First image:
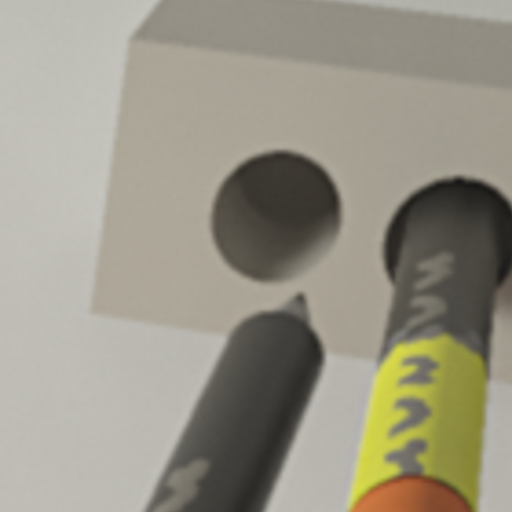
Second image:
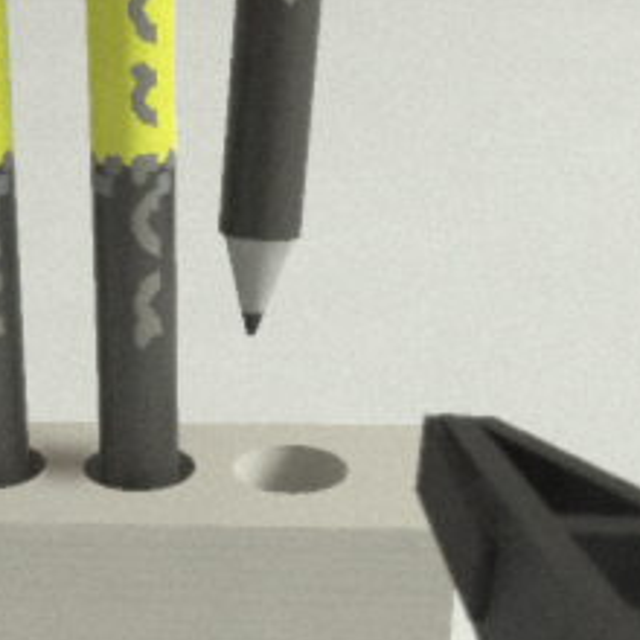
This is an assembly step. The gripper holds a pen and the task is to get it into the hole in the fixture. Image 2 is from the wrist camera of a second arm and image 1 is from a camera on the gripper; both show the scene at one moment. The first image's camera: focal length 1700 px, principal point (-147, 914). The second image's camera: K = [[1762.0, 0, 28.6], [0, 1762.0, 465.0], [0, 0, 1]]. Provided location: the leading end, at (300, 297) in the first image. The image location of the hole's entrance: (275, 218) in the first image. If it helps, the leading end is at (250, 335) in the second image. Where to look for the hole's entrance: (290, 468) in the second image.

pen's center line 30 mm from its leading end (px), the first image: (232, 450)
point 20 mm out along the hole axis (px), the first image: (251, 279)
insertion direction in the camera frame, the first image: [0.30, -0.61, 0.73]
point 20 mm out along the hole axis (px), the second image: (293, 319)
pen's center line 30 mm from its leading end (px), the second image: (271, 88)
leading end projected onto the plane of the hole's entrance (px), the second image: (249, 461)
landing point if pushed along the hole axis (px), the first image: (317, 244)

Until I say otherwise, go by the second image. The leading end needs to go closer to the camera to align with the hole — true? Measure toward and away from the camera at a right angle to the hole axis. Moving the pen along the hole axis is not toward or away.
yes

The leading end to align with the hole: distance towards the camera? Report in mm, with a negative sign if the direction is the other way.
2.0

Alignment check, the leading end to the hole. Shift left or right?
right

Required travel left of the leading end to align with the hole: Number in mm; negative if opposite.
-5.2

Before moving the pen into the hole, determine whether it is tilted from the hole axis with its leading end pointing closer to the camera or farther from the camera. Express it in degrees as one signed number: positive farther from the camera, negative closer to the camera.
-9

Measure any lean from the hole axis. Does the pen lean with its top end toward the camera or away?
away

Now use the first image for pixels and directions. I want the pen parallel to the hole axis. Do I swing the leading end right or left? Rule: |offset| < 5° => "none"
none

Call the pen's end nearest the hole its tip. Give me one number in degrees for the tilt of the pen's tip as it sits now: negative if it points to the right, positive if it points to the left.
-3°
